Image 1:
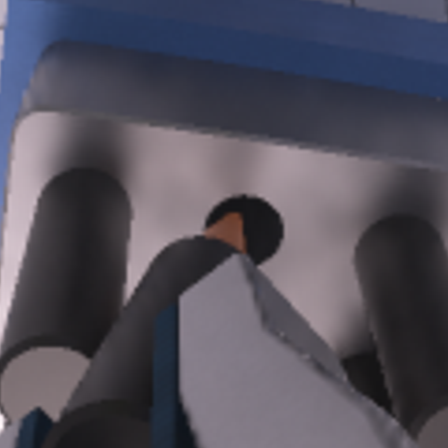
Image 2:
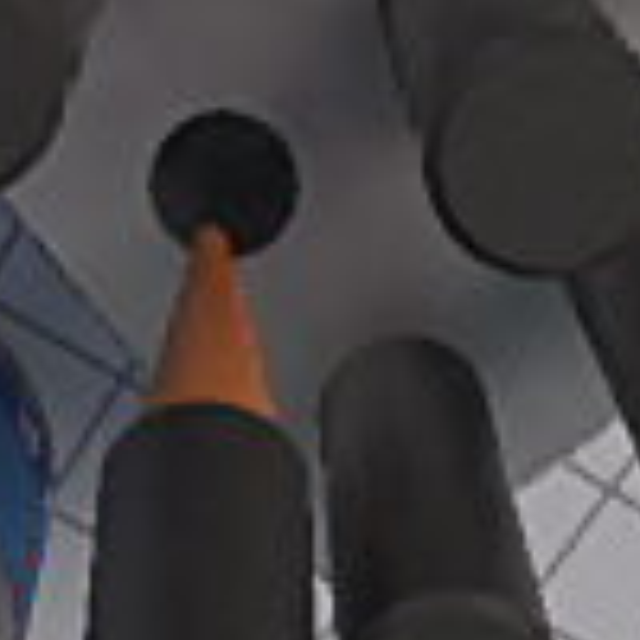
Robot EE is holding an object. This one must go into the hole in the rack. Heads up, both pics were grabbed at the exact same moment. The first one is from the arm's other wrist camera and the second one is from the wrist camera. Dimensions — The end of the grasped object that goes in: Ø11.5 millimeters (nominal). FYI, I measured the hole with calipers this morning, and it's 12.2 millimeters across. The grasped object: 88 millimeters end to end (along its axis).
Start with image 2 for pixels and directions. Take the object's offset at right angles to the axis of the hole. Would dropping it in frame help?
No

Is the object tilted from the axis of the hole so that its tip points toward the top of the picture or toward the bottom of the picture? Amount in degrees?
Up, 12.3 degrees

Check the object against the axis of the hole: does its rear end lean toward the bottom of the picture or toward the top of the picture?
Down
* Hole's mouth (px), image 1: [243, 232]
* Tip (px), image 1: [233, 219]
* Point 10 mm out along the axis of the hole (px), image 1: [246, 260]
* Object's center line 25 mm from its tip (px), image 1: [212, 267]
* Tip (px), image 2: [210, 239]
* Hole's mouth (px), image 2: [223, 186]
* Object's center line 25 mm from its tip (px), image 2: [206, 405]
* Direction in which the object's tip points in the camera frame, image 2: [-0.04, -0.63, 0.77]
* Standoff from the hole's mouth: 2.9 mm
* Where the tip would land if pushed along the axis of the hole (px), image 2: [211, 229]
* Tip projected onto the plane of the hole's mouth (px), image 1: [233, 211]

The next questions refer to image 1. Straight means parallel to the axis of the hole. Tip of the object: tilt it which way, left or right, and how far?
7.5° to the left

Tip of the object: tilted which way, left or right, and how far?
7.5° to the right
